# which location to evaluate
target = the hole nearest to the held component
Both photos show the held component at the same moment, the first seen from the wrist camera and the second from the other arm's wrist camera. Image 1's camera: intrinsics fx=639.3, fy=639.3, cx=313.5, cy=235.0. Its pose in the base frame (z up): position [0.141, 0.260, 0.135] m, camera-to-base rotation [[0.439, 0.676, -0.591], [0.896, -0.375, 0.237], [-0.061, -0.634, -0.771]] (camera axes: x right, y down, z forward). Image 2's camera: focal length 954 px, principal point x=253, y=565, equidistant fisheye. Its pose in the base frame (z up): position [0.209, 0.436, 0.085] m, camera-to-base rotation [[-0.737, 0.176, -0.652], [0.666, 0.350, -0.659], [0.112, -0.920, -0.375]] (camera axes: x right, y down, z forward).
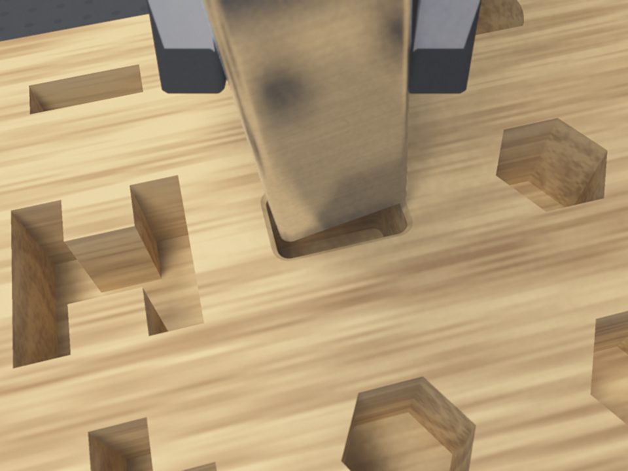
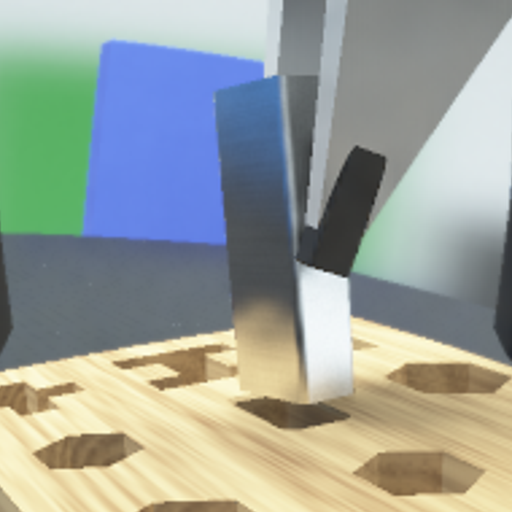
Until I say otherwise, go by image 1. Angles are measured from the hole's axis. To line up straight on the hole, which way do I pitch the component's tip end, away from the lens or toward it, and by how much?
Toward the lens, 1.7°
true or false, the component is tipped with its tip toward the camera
false
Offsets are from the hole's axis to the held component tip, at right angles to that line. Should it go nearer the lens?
Yes
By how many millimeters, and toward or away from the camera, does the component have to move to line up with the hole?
2.1 mm toward the camera.
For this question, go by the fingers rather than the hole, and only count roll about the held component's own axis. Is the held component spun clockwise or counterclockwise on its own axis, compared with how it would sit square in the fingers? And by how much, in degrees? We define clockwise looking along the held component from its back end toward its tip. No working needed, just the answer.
counterclockwise, 18.9°
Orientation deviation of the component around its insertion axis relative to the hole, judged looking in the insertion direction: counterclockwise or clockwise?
counterclockwise
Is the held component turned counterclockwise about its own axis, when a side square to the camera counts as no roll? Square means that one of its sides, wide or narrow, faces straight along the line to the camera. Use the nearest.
yes
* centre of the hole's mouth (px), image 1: x=335, y=211
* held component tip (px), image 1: x=334, y=192
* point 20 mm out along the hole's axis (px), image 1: x=336, y=147
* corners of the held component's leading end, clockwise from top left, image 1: x=261, y=184, x=381, y=143, x=410, y=199, x=283, y=244
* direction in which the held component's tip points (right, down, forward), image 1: [0.11, 0.47, 0.87]
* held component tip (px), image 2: x=295, y=390
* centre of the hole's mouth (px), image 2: x=286, y=407
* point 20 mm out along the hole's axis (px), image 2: x=284, y=316
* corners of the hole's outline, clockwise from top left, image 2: x=228, y=399, x=285, y=388, x=349, y=417, x=288, y=430
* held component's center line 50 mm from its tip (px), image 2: x=277, y=156
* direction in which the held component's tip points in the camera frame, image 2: [0.08, 0.92, 0.38]
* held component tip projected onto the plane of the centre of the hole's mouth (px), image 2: x=296, y=406
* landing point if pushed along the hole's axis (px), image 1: x=334, y=202
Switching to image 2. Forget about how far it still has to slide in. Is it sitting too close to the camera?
No
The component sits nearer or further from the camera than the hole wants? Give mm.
Further, 0.9 mm.
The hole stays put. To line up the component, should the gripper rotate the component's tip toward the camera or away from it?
Rotate the tip 4.5° away from the camera.
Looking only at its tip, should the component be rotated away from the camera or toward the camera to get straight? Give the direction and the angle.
Away from the camera, 4.5°
